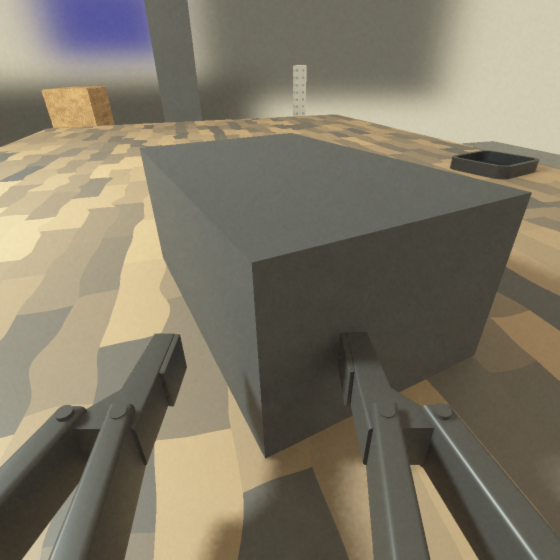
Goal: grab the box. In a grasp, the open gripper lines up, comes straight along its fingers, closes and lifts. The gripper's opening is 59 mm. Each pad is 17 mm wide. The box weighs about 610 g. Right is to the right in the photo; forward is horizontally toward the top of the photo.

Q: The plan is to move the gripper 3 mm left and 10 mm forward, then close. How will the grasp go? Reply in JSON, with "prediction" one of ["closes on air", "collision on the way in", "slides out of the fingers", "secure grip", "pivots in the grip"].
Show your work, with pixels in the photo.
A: Open fingertips: [183, 334] and [328, 332]
Their height above the table: 45 mm
Way in: a finger hits the box at [333, 334].
Answer: {"prediction": "collision on the way in"}

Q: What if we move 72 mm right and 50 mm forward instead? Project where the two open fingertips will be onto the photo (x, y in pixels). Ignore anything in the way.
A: [349, 280] and [468, 279]

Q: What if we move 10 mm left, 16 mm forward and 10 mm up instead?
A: [164, 304] and [309, 303]
